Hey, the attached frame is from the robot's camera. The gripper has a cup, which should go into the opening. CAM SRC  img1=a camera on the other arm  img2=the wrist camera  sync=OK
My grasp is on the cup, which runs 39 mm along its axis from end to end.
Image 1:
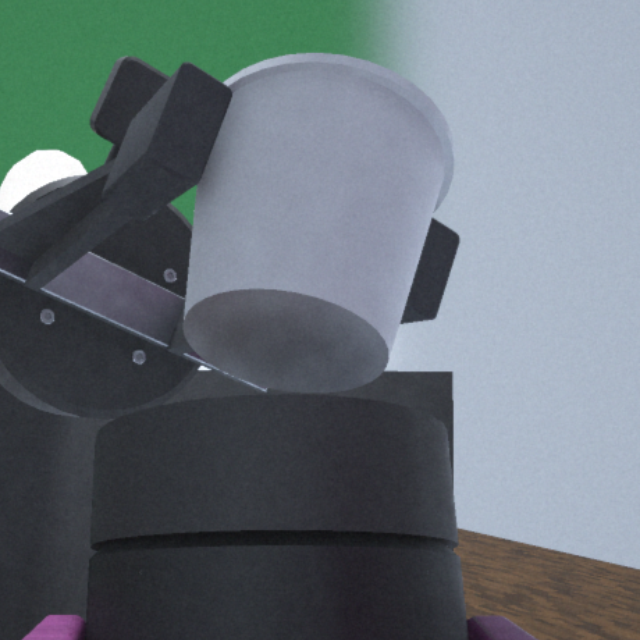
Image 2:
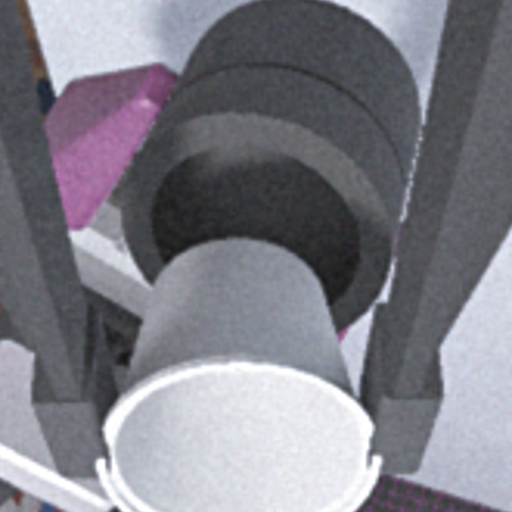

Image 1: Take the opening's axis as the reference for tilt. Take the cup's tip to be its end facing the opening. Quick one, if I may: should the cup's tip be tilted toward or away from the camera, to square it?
Away
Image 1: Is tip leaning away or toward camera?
toward
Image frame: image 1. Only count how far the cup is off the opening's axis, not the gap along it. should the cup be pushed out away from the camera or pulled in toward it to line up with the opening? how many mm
pushed out away from the camera, 4.2 mm
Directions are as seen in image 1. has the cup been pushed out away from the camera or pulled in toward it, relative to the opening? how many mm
pulled in toward the camera, 4.2 mm
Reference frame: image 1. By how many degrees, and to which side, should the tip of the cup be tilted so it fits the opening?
11.5° to the right
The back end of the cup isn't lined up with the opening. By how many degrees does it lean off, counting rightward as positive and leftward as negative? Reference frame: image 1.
+11.5°
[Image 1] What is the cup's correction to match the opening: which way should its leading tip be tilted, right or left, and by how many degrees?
Right, 11.5 degrees
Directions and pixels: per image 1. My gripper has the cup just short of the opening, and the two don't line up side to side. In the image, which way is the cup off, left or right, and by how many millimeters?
Right, 2.9 mm
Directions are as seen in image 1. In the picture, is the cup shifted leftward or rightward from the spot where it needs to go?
It's shifted rightward.
